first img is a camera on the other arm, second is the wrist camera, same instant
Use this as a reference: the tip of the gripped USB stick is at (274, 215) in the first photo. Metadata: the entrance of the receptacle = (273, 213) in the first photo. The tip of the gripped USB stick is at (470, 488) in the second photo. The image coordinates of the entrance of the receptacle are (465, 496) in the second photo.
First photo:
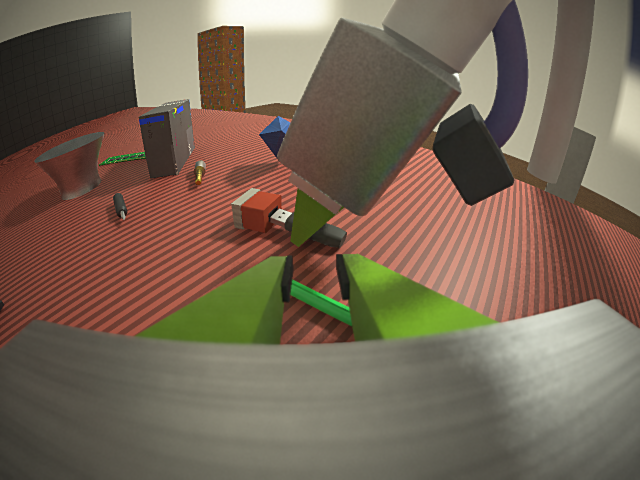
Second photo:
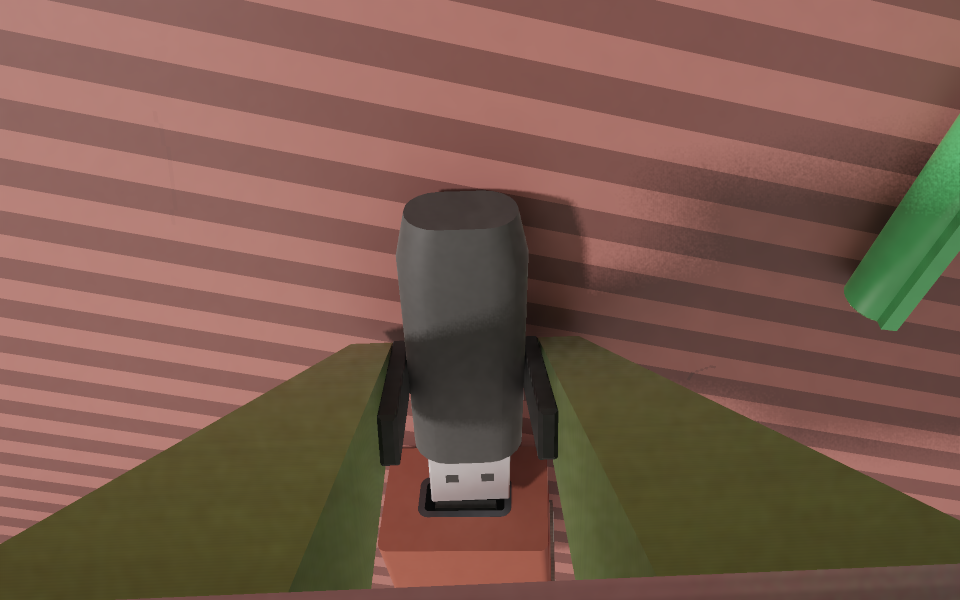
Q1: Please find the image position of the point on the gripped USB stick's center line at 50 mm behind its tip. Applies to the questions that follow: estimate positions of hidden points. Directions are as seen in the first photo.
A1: (341, 239)
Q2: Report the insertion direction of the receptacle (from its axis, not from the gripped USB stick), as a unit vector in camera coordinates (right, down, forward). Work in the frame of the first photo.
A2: [-0.94, -0.23, 0.26]
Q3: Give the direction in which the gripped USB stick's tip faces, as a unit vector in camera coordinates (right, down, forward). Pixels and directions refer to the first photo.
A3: [-0.90, -0.34, 0.27]
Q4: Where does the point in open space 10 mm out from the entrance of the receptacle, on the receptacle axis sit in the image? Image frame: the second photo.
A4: (457, 460)
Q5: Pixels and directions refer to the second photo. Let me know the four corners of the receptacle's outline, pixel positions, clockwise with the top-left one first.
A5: (427, 482), (505, 482), (504, 510), (424, 511)
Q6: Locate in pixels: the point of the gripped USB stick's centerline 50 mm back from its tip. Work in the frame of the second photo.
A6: (461, 220)
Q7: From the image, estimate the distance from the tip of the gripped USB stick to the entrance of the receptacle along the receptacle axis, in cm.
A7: 0.17 cm
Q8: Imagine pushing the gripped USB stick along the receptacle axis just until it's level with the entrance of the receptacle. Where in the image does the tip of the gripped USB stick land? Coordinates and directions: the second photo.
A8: (471, 494)
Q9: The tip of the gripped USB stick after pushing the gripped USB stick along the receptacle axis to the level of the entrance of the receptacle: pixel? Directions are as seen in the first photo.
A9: (272, 214)
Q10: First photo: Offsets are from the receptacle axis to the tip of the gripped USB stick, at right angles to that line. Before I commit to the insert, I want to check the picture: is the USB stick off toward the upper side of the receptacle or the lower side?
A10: It's off toward the lower side in the picture.
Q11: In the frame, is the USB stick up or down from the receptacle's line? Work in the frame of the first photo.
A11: It's down from the line in the frame.
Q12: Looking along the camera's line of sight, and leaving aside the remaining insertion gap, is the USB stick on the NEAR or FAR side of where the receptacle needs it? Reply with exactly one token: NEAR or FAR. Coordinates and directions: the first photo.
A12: NEAR
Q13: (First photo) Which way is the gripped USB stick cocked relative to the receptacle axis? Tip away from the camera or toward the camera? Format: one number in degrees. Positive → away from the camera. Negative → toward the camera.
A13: +1
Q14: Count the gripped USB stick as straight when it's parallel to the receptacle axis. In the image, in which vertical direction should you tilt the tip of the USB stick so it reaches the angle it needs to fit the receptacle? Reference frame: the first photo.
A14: Down
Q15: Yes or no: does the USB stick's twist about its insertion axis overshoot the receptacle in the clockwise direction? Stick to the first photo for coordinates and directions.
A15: No
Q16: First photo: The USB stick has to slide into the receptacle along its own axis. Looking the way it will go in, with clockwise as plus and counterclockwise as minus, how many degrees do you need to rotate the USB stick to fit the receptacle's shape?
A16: +5°
